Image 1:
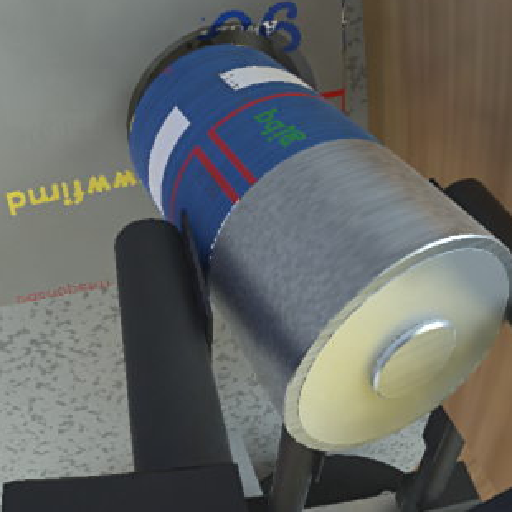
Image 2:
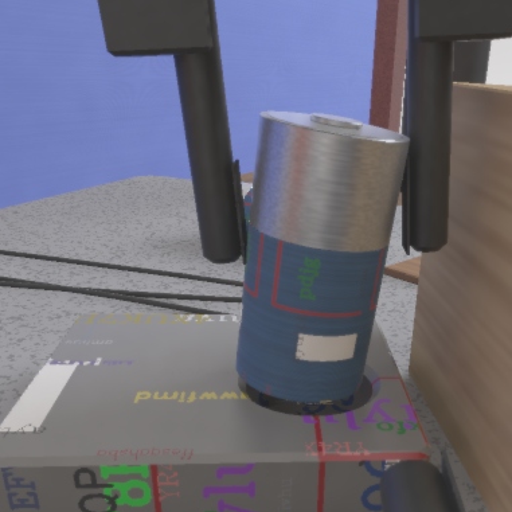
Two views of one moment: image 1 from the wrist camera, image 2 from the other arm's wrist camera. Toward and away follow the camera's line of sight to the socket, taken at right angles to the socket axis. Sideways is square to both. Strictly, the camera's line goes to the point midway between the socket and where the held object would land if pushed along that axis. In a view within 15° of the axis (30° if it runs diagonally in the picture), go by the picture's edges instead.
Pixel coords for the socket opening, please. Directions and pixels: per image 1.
(225, 118)

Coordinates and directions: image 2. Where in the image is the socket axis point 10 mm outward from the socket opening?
(311, 344)

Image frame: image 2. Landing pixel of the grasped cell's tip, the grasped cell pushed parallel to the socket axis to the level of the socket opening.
(299, 379)

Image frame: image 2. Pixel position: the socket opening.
(309, 379)

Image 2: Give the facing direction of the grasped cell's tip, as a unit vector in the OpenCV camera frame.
[-0.16, 0.88, 0.44]

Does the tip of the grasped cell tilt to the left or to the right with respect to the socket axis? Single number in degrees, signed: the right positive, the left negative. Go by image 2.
-6

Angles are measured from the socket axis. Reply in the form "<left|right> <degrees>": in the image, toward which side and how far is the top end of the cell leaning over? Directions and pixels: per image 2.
right 6

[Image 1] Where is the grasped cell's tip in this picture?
(215, 129)

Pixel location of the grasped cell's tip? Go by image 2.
(299, 371)

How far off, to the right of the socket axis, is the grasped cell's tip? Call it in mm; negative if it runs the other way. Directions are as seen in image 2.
-3

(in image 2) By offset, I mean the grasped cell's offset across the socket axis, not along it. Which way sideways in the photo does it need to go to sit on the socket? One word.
right

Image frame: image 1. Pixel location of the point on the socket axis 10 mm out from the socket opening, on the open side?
(242, 143)

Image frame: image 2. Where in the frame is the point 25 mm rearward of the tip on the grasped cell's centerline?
(312, 280)

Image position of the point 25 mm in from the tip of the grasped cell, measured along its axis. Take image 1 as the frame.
(277, 199)

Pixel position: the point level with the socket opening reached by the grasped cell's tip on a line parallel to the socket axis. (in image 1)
(211, 123)

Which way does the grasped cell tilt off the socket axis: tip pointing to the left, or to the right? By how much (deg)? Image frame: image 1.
5° left

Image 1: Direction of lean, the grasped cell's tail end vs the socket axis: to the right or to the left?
Right
